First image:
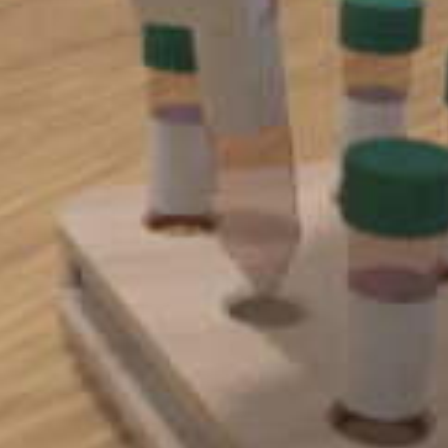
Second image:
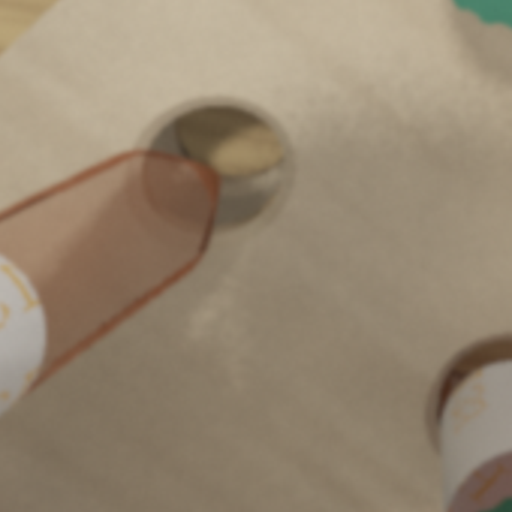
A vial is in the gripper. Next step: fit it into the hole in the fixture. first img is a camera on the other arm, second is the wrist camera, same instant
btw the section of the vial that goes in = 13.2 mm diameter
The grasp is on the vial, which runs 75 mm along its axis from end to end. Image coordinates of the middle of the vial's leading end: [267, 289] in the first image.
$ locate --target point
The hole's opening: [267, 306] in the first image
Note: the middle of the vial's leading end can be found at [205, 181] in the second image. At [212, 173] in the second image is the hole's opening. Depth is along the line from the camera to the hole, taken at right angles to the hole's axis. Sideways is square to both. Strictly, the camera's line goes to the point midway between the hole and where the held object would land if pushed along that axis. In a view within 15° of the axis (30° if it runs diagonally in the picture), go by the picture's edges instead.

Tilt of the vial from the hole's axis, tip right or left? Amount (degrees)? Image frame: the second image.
16° right
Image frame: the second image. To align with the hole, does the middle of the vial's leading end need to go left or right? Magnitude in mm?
0.2 mm right
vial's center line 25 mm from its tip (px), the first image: [253, 173]
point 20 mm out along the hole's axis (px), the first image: [272, 199]
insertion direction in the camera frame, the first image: [-0.01, 0.93, 0.38]
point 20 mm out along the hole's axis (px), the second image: [176, 240]
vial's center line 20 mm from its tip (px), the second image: [91, 250]
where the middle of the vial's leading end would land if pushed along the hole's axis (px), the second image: [210, 172]
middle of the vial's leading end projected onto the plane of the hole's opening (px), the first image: [266, 306]
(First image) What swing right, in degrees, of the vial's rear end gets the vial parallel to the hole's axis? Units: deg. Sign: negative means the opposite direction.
7
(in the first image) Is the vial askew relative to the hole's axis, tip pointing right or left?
right
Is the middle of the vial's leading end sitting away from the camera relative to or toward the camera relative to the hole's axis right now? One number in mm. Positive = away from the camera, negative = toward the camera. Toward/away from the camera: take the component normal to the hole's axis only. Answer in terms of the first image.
-0.1
